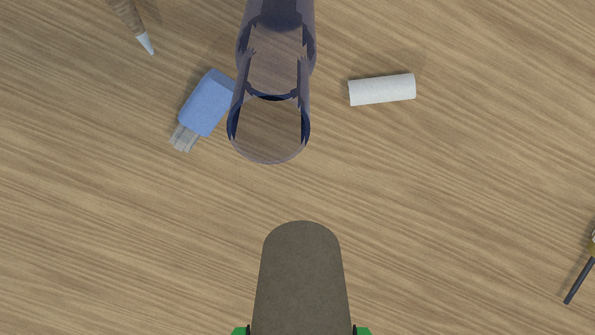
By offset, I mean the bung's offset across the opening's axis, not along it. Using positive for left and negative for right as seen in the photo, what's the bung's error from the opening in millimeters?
-10.1 mm

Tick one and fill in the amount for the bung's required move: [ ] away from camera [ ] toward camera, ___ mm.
Toward camera, 15.0 mm

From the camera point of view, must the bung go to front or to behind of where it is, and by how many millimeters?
To front, 15.0 mm

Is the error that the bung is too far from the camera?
Yes
